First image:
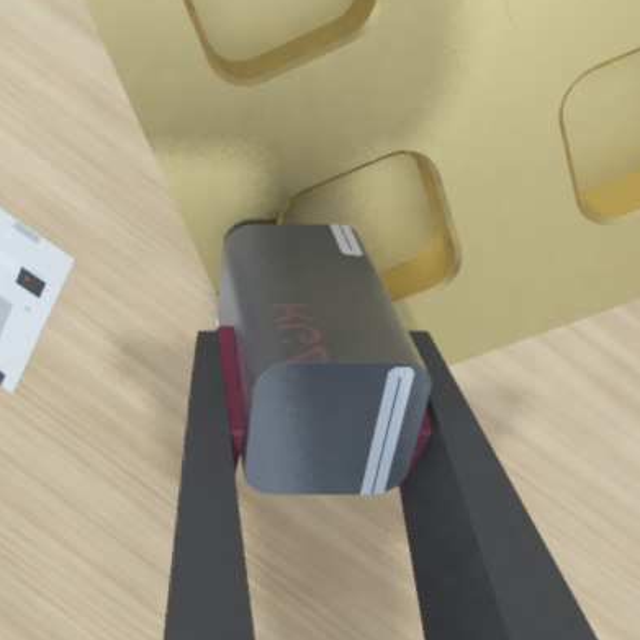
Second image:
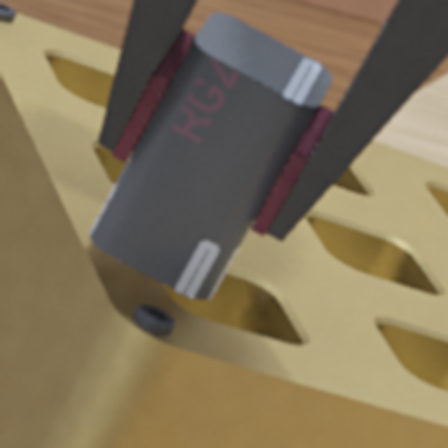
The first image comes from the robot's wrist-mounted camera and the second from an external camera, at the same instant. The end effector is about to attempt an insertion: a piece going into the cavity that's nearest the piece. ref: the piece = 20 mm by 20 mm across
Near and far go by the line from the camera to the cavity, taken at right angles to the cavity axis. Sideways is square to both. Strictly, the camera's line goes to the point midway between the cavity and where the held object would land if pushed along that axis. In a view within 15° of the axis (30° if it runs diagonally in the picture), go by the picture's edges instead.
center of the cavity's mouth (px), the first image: (370, 243)
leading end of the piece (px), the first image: (286, 285)
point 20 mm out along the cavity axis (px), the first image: (402, 303)
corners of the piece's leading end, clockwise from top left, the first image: (224, 223), (366, 223), (343, 342), (213, 342)
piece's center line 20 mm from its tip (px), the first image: (311, 362)
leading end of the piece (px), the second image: (160, 250)
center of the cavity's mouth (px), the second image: (229, 296)
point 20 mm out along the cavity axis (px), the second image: (286, 183)
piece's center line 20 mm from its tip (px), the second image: (220, 140)
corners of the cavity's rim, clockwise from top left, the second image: (145, 243), (273, 282), (313, 349), (181, 310)
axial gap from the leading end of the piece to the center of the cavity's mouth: 4 mm
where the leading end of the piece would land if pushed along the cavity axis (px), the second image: (149, 270)
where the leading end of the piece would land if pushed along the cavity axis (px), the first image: (283, 275)

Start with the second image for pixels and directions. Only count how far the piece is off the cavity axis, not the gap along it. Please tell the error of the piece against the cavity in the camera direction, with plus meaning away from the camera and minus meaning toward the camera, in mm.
-5 mm

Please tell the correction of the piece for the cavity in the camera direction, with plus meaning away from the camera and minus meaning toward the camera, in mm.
+5 mm

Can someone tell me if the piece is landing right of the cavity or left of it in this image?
It's landing left of it.

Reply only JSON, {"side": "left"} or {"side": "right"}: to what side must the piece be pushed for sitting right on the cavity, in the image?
{"side": "right"}

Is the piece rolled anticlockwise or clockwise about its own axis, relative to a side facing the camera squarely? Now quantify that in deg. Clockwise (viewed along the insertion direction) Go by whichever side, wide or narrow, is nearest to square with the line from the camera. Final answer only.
1 degree clockwise

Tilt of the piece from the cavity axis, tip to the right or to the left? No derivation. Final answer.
left

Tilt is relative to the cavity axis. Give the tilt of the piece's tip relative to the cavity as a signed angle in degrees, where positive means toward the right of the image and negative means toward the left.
-2°

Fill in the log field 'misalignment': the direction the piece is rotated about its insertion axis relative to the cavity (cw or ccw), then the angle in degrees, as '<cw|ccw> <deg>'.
cw 26

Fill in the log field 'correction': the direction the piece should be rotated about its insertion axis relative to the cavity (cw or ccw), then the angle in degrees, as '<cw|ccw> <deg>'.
ccw 26

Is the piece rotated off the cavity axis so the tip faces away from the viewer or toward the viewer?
away

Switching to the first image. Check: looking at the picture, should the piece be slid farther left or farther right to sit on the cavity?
Farther right

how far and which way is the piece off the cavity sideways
13 mm left
